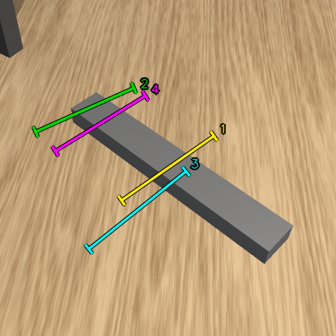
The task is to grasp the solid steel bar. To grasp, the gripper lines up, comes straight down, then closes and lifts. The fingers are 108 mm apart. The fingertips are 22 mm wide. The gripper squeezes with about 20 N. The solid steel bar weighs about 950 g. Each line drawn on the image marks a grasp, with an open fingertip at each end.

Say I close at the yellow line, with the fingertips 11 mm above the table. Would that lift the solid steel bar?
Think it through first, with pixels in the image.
Open fingertips: (121, 200) and (213, 135)
Way in: clear.
The fingers overlap it by 6 mm from their tips.
Width at the pads: 32 mm
Once gripped, the pads press on it head-on.
Weight: about 950 g
Center of mass: (170, 167), 1 mm horizontally from the middle of where it's gripped
The pads can hold that.
Answer: Yes.
